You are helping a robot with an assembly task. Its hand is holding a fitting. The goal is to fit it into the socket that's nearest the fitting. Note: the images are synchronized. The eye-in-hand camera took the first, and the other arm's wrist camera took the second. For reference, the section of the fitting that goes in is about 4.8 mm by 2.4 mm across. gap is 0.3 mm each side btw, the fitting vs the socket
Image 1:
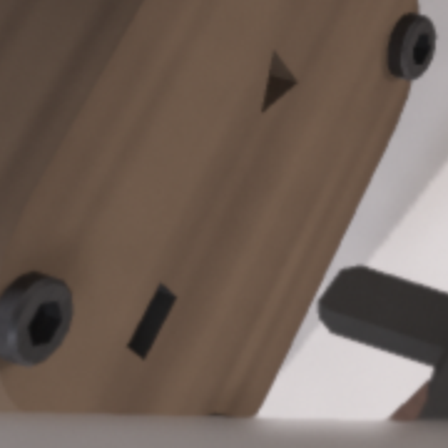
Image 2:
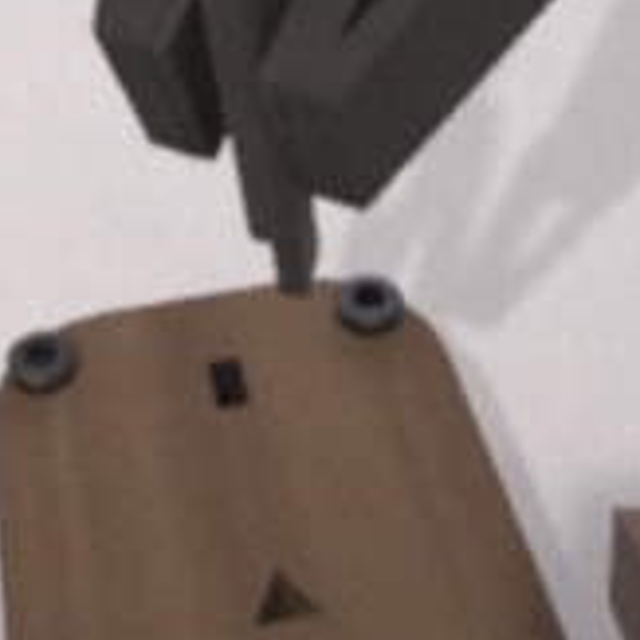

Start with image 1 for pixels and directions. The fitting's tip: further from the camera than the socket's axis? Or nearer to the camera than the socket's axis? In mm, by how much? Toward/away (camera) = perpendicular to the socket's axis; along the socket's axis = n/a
4.4 mm nearer

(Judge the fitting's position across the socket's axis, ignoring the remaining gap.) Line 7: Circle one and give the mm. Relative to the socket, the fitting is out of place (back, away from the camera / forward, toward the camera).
Forward, toward the camera, 4.4 mm

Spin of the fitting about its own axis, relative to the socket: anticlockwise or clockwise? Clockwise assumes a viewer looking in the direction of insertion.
Clockwise

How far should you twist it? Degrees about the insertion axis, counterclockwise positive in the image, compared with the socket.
+25

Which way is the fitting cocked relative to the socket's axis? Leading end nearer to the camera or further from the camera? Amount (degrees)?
6 degrees nearer

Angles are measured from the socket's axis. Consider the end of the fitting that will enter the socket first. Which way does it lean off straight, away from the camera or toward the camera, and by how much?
Toward the camera, 6°

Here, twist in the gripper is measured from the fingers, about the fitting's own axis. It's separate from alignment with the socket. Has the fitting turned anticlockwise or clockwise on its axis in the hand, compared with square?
Anticlockwise
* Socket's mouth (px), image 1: [152, 321]
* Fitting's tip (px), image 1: [329, 293]
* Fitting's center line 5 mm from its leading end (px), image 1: [392, 314]
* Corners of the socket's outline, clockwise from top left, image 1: [160, 281], [177, 297], [144, 360], [126, 346]
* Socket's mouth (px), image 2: [228, 383]
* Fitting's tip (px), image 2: [302, 280]
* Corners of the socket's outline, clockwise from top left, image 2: [205, 362], [239, 356], [252, 404], [217, 410]
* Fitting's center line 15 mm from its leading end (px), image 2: [278, 142]
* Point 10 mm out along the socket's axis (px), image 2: [223, 303]
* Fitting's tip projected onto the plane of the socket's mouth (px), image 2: [305, 413]
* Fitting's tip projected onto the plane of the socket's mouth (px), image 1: [148, 236]

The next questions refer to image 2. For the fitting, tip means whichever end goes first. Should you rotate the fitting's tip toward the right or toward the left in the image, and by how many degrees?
Toward the left, 6°

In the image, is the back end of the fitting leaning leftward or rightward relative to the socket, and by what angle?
Leftward, 6°
